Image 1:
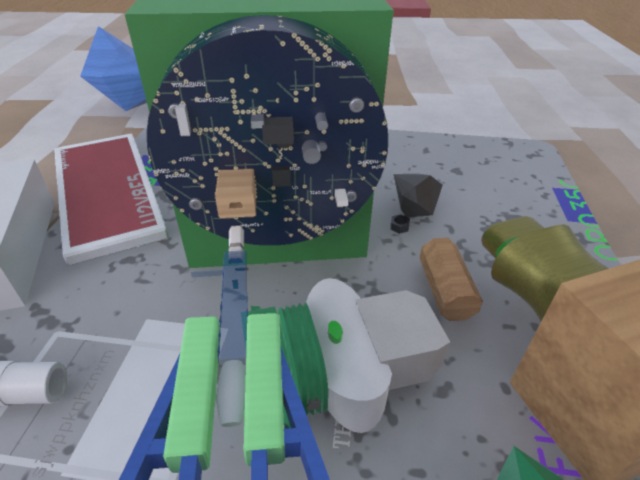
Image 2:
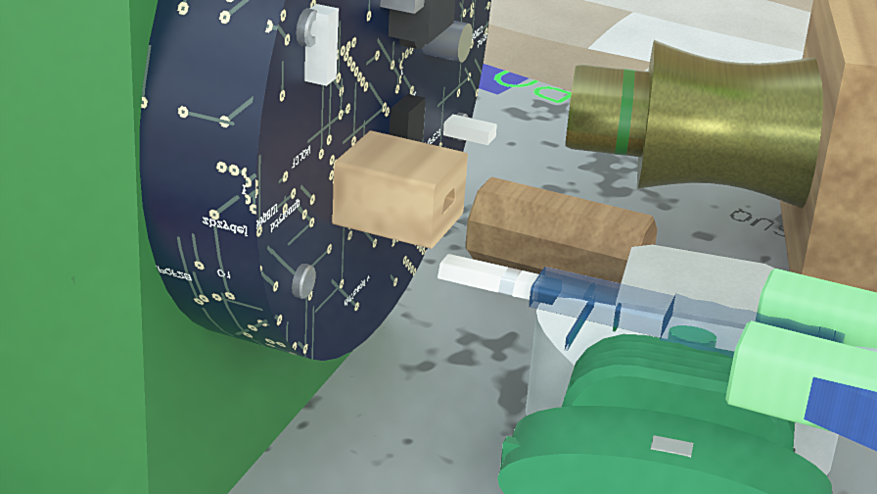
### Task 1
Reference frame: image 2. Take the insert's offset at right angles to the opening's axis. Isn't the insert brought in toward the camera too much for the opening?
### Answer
No
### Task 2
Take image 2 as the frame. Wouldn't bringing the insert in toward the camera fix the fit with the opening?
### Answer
Yes
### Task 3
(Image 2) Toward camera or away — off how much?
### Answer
4.2 mm away from the camera.
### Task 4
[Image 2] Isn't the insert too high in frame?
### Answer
No
